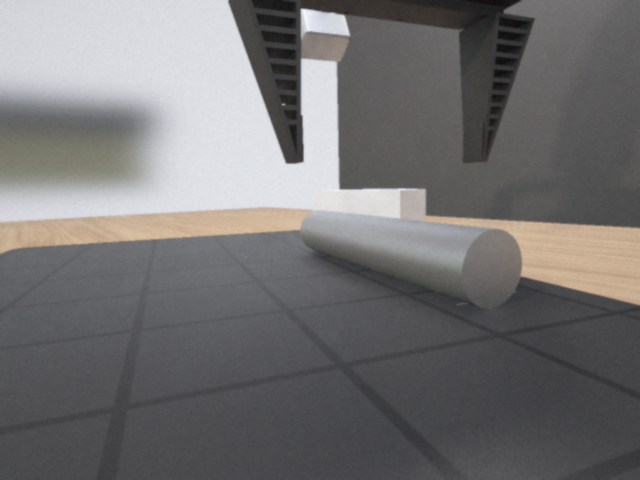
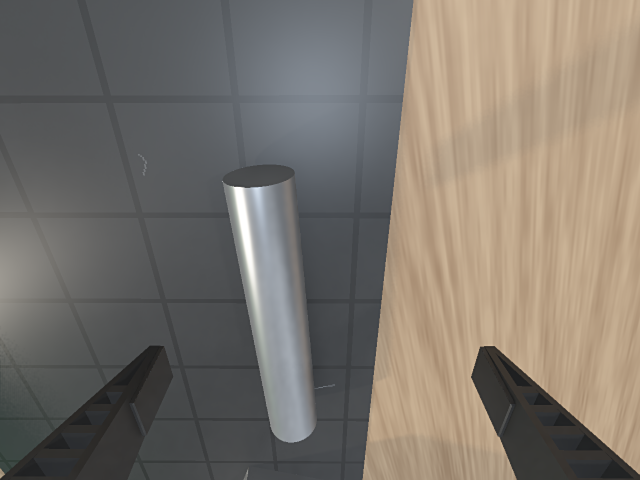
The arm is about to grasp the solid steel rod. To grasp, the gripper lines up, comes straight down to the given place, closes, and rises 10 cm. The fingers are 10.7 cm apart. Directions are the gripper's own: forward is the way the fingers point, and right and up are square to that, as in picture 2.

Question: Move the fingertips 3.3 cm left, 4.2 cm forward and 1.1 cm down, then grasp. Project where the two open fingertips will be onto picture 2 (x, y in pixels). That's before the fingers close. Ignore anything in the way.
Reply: (138, 307) and (365, 308)

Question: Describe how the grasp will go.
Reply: It's held firmly, and lifts cleanly.
